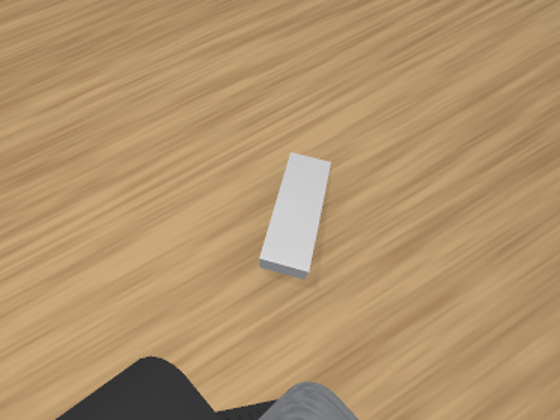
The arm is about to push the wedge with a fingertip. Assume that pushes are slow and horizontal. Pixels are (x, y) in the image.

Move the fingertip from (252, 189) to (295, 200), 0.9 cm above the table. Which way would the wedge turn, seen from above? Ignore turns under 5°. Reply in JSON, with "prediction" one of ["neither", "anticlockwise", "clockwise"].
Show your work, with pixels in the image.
In the image, it goes mostly right.
The center of mass is at (293, 224).
The push's line passes above the center of mass.
Pushing right, above the center of mass, turns it clockwise.
Answer: {"prediction": "clockwise"}
